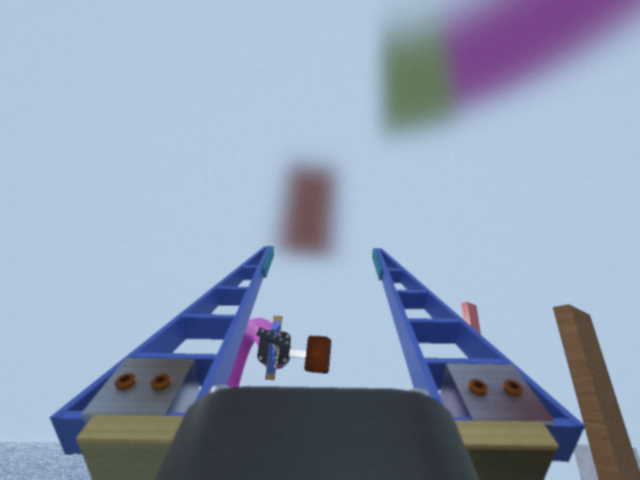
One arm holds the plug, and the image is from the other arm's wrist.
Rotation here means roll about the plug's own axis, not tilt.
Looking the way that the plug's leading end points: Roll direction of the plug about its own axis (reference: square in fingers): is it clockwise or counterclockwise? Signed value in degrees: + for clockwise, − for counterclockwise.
-19
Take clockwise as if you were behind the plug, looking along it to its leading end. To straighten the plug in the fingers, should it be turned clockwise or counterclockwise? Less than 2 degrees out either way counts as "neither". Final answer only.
clockwise
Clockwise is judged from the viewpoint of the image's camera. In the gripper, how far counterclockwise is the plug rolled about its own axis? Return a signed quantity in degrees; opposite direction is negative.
-19
